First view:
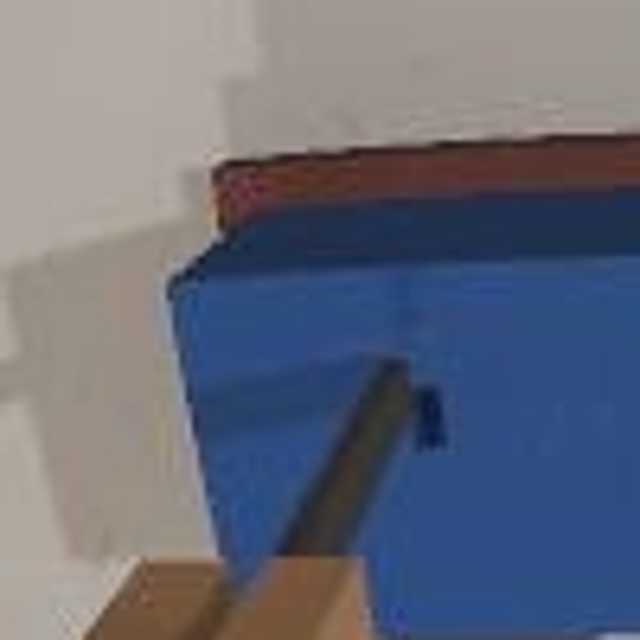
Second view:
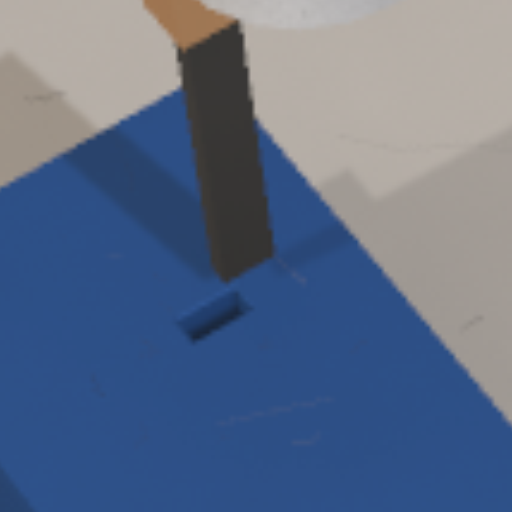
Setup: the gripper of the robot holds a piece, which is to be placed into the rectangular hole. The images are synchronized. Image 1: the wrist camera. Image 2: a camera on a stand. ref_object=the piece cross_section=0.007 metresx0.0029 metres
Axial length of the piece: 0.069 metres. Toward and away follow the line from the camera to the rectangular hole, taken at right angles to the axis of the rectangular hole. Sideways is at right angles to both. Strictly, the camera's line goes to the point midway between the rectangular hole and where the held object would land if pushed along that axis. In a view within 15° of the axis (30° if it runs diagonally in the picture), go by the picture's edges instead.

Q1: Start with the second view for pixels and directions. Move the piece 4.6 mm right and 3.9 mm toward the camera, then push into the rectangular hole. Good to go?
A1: No. That move goes the wrong way. Tilt the piece's tail end 2 degrees away from the camera, pivoting on its tip. Move the piece 4.6 mm left and 3.9 mm toward the camera. Then guide it straight in.

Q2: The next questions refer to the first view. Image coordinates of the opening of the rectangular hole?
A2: [425, 418]

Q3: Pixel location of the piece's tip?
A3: [398, 386]

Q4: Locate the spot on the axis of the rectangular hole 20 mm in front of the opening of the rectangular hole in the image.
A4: [384, 490]

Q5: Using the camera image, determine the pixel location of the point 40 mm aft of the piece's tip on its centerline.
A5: [315, 546]

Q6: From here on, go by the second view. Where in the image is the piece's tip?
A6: [243, 261]

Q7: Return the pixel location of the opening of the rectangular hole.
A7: [214, 313]

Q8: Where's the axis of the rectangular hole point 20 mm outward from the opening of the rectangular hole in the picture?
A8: [193, 210]

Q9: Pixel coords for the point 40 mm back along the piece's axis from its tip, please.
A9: [212, 58]

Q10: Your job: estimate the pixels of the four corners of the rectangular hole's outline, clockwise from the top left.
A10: [176, 319], [234, 286], [251, 307], [193, 340]

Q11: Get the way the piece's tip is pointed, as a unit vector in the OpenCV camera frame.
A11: [0.03, 0.51, 0.86]

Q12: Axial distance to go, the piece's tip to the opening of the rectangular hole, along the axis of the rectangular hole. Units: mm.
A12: 3.6 mm

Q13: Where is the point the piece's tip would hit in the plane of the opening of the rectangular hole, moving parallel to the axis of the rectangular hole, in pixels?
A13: [247, 280]

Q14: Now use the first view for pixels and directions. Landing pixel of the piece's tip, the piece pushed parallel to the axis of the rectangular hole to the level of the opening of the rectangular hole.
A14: [405, 374]

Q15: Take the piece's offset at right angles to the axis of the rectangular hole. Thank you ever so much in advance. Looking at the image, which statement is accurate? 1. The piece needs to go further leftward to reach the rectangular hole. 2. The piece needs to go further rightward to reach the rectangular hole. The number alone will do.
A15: 2

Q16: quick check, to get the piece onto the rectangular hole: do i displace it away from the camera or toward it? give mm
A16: away from the camera, 3.6 mm

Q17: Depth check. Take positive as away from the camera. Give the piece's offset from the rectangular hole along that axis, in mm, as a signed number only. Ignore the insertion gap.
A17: -3.6

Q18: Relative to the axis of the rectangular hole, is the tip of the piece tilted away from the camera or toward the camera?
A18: away
